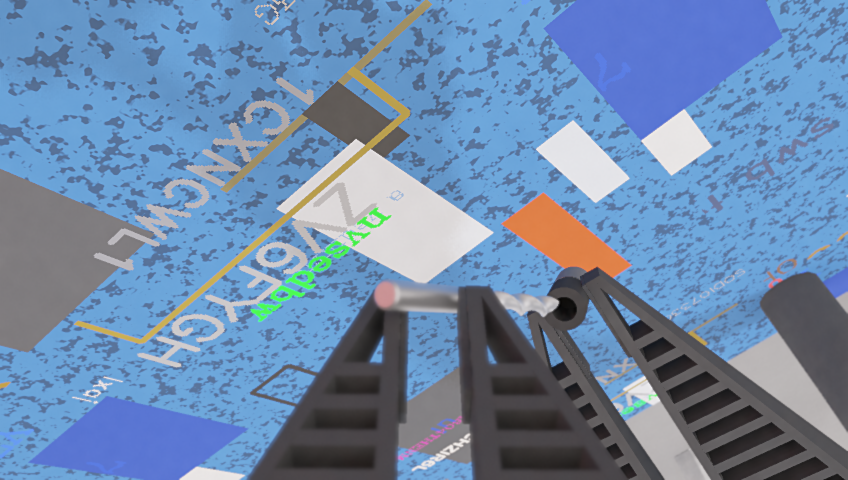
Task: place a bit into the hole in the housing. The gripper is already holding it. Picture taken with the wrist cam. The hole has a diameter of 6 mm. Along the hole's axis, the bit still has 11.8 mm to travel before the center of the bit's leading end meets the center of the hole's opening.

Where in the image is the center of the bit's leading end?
(550, 306)

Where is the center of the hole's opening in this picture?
(564, 309)

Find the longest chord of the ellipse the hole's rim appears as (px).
26

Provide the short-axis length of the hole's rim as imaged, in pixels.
24

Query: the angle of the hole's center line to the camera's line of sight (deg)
12

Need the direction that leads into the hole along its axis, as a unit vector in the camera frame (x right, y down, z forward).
[0.26, -0.10, 0.96]

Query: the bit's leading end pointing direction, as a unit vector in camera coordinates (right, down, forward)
[0.53, 0.11, 0.84]

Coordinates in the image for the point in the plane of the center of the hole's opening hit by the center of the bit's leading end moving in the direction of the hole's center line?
(554, 297)

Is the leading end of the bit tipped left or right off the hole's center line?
right

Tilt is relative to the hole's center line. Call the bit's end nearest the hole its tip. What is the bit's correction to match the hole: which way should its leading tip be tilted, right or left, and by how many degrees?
Left, 17 degrees

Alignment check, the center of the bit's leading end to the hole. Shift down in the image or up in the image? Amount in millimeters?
3 mm down

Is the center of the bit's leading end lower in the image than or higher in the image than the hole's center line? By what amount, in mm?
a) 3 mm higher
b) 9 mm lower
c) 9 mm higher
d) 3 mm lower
a

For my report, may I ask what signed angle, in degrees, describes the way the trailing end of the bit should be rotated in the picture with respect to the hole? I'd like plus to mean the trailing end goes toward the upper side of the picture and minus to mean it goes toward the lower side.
-11°

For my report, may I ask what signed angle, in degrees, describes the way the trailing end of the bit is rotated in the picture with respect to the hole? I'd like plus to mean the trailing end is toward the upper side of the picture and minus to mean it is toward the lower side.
+11°
